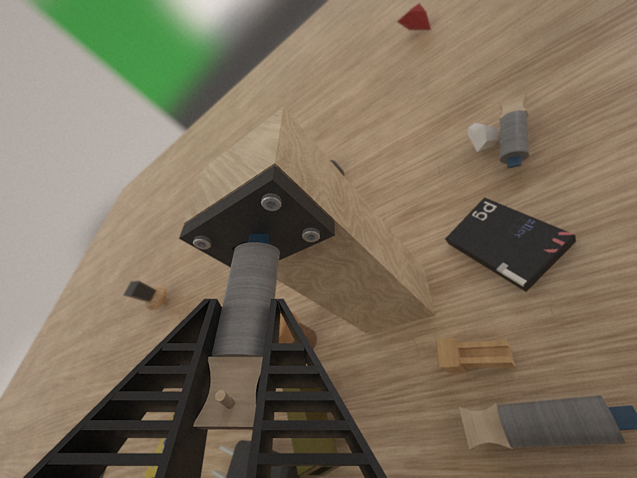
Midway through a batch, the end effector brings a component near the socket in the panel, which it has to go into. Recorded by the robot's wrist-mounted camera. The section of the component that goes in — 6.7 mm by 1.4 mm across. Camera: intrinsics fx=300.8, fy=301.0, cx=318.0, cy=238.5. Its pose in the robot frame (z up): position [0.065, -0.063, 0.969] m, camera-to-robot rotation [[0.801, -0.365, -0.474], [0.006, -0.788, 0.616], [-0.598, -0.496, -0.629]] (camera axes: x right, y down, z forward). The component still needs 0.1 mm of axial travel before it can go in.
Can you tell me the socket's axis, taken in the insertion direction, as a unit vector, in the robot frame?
[0.00, 1.00, 0.00]
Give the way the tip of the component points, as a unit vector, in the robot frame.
[0.00, 1.00, 0.00]
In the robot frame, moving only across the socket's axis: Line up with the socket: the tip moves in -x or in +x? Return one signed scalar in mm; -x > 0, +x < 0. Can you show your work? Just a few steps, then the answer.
Move right ≈ -5.7 mm, along [0.60, 0.00, -0.80]
Move away from the camera ≈ 8.2 mm, along [-0.80, 0.00, -0.60]
x: -5.7 × 0.6 + 8.2 × -0.8 = -10.0 mm
Final answer: 10.0
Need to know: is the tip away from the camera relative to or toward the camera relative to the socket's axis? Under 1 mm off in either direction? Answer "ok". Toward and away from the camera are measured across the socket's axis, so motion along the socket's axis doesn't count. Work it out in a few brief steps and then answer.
Tip at (259, 235), socket at (240, 246)
Gap along the axis ≈ 0.1 mm
Pushed straight in, it lands at (259, 234)
Its miss has a component of 14.8 px toward the camera
Scale that way ≈ 1.79 px/mm
Offset = 14.8 / 1.79 = 8.3 mm
Final answer: toward
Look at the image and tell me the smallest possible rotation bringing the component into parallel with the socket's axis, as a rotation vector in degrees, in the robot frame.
[0, 0, 0]
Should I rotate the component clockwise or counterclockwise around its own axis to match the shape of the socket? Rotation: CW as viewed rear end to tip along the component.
counterclockwise
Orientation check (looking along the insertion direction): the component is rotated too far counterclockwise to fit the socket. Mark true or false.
False
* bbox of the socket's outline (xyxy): [231, 241, 248, 250]
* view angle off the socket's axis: 55°
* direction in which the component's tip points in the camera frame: [0.01, -0.79, 0.62]
